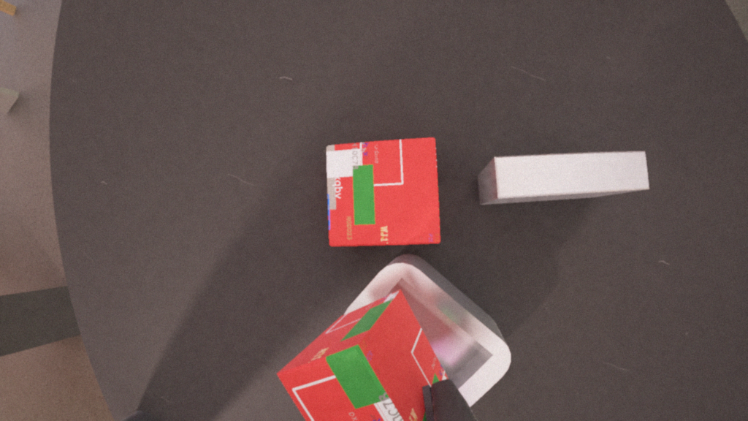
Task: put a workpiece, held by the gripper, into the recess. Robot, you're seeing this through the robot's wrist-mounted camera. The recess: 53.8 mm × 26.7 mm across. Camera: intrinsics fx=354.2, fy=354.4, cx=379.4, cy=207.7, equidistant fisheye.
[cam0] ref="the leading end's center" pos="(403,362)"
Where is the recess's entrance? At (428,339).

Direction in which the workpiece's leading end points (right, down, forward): [0.25, -0.05, 0.97]
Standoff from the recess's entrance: 24 mm
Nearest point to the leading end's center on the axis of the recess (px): (425,360)
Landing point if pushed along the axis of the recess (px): (409,341)

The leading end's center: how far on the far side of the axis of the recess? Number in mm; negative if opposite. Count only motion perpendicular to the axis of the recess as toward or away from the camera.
+2

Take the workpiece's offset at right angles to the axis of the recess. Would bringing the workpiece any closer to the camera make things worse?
No

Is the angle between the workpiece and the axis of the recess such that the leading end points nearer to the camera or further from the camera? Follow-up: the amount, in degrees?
Nearer, 5°

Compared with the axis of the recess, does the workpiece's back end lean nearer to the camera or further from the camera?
Further

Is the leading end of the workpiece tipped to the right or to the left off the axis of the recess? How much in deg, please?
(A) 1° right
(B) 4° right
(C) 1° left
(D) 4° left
B

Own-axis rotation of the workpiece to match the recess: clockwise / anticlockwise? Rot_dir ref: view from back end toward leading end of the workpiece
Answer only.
Anticlockwise

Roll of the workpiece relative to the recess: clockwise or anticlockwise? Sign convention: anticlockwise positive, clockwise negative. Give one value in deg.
-22
